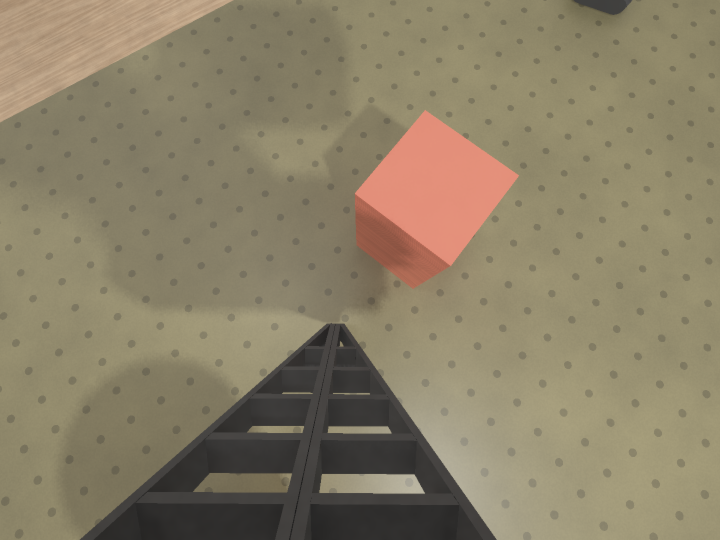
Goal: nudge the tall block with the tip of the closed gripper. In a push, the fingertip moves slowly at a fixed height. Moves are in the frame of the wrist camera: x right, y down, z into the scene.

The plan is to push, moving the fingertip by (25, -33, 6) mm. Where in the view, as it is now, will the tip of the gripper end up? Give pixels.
(392, 254)

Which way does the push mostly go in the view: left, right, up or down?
up

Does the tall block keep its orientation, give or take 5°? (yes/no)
yes

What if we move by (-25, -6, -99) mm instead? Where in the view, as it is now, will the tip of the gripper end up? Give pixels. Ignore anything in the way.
(25, 458)
